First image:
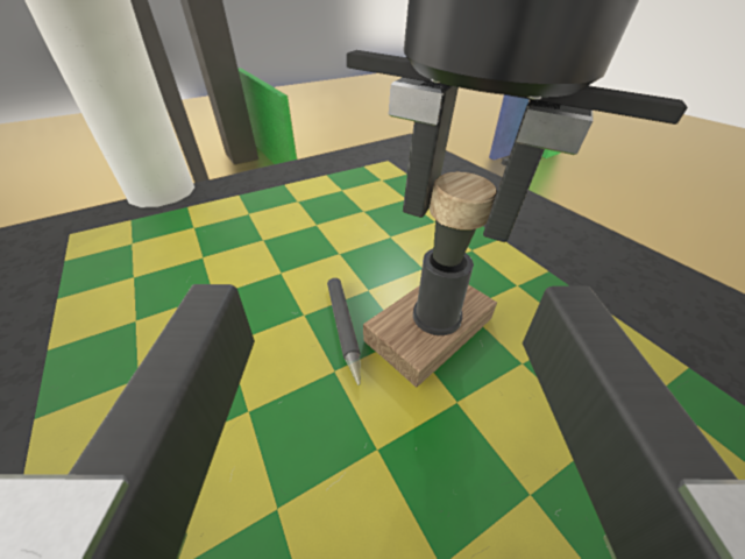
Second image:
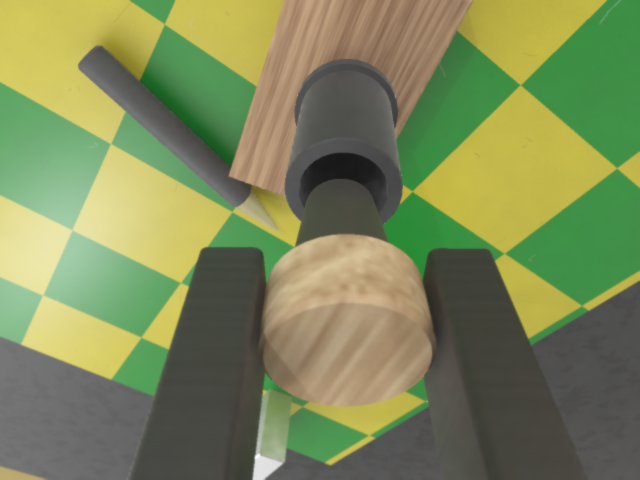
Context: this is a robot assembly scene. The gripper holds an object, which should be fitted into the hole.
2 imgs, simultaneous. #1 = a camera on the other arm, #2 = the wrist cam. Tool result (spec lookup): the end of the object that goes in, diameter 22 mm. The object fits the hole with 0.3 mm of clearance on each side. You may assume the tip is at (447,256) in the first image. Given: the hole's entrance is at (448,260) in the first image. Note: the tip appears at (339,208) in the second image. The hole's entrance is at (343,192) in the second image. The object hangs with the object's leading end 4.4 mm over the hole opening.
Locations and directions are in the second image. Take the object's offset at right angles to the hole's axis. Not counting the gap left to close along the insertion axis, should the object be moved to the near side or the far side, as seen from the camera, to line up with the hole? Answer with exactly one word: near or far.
near
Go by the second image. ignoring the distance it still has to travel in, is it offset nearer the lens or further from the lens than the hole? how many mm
further from the lens, 1.9 mm
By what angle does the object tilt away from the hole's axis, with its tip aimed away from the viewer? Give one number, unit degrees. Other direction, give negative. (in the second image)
0
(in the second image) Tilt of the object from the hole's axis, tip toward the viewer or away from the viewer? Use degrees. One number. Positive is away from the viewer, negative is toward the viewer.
0
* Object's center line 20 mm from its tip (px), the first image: (454,227)
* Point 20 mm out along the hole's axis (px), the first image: (453,232)
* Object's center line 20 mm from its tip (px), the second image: (342,262)
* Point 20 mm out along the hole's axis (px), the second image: (341,242)
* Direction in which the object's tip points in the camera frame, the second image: [0.01, -0.63, 0.78]
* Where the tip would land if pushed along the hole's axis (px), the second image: (340,198)
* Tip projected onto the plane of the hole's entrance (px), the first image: (446,262)
